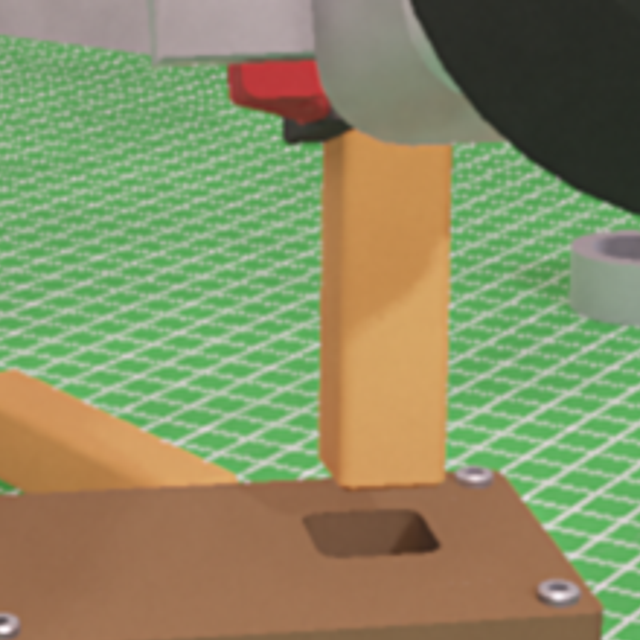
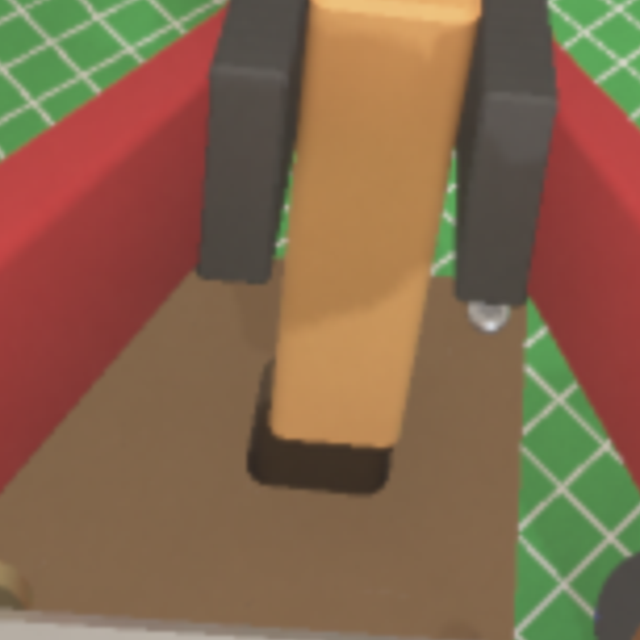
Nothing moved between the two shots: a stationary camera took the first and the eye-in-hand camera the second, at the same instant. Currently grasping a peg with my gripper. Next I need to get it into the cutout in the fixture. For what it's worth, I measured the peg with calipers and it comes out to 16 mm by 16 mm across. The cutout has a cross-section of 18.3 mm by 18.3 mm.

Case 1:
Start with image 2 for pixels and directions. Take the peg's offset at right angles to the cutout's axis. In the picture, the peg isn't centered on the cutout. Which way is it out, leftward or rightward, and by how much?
Rightward, 1.4 mm
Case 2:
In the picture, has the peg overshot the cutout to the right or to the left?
It has overshot to the right.
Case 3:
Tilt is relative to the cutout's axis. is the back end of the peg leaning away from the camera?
yes
